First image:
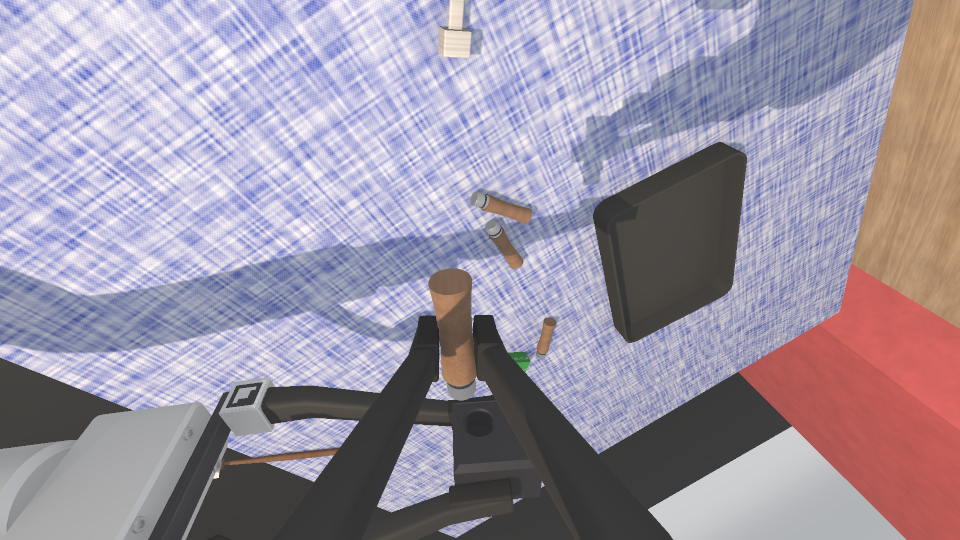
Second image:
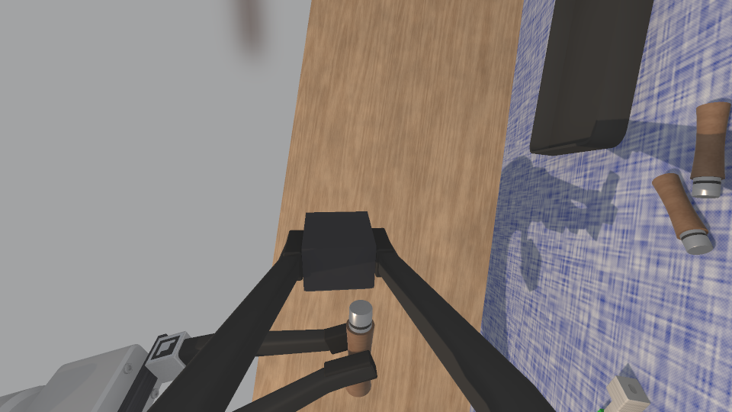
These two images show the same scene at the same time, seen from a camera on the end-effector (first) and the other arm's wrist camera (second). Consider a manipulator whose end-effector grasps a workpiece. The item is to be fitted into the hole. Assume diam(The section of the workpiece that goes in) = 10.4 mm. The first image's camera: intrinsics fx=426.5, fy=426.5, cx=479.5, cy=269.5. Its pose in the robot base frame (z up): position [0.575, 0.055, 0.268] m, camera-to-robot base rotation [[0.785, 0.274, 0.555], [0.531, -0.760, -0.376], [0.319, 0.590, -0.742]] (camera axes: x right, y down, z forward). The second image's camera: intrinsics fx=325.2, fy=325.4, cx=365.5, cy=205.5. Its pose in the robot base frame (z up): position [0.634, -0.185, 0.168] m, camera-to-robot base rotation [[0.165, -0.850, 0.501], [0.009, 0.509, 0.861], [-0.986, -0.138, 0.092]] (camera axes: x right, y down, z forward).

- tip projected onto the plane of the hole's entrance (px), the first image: [463, 409]

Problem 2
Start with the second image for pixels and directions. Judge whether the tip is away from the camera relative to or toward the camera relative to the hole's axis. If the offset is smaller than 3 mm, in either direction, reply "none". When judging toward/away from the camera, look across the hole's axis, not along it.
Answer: toward
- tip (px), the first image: [461, 389]
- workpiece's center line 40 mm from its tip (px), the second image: [358, 371]

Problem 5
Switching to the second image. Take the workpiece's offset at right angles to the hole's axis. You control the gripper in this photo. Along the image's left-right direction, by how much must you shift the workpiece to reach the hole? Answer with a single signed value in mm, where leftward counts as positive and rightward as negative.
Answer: +6.6 mm

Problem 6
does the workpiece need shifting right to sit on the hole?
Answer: no
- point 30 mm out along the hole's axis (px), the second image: [345, 328]
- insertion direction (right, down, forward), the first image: [0.02, 0.81, 0.58]
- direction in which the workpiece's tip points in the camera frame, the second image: [0.03, -0.92, -0.40]

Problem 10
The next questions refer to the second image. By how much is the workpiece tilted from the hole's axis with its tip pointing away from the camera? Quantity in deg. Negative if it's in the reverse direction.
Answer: +2

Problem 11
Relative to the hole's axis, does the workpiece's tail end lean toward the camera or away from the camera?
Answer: toward
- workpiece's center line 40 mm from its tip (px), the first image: [452, 304]
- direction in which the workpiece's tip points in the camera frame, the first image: [0.05, 0.81, 0.59]
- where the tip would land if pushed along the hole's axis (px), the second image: [361, 285]
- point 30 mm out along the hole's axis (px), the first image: [477, 367]
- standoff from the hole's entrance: 11.9 mm
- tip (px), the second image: [360, 307]
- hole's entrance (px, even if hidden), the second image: [346, 277]
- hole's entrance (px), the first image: [479, 422]

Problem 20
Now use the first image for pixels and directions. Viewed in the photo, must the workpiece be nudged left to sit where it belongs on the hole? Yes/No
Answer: No

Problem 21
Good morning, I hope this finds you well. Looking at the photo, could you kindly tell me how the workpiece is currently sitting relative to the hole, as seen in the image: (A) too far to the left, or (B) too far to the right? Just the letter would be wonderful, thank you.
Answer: A
